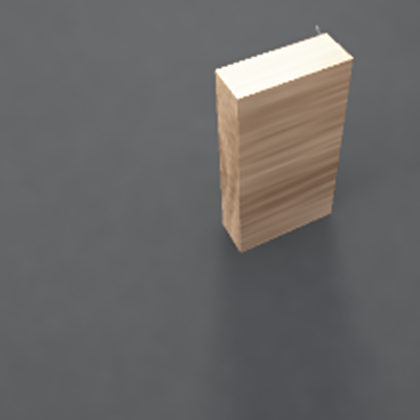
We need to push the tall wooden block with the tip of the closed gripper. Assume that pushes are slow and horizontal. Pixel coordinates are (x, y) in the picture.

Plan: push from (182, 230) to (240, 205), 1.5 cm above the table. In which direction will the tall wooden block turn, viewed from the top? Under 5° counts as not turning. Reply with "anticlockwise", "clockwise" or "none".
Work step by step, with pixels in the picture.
In the picture, it goes mostly right.
The center of mass is at (280, 150). Projected to the push's height, it's at (278, 188).
The push's line passes through the center of mass.
Pushing right, through the center of mass, slides it with almost no turn.
Answer: none
